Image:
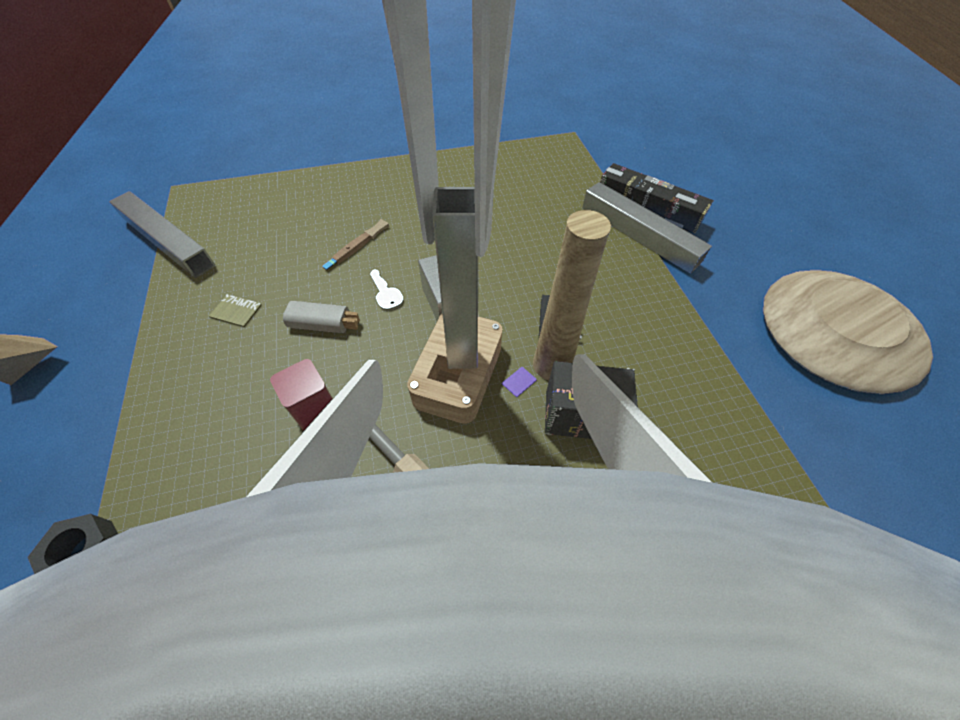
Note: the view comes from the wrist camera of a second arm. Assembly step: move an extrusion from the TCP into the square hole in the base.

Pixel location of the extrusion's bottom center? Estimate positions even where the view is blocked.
[462, 356]
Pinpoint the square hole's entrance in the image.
[446, 369]
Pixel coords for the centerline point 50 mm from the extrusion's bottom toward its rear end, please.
[460, 306]
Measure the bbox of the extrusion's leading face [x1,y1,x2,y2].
[447, 343, 477, 368]
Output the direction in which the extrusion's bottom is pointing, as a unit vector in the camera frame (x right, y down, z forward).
[-0.01, 0.55, 0.84]
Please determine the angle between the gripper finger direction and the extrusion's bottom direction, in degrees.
0°
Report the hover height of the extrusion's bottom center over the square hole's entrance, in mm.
6 mm
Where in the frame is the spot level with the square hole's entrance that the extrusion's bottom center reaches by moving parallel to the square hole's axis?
[463, 360]
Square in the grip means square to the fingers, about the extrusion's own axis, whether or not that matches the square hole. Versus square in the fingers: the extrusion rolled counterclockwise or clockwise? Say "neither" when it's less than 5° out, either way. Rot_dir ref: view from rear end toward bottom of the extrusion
counterclockwise
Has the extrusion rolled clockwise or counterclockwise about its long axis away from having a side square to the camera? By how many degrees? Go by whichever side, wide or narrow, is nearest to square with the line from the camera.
clockwise, 2°
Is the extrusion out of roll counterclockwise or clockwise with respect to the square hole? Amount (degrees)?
counterclockwise, 19°
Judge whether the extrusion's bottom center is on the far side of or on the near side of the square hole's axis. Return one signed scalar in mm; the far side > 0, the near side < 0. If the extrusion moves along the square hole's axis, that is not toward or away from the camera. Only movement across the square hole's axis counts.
6
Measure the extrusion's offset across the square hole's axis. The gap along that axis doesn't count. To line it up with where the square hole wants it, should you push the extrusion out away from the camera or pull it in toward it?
Pull in
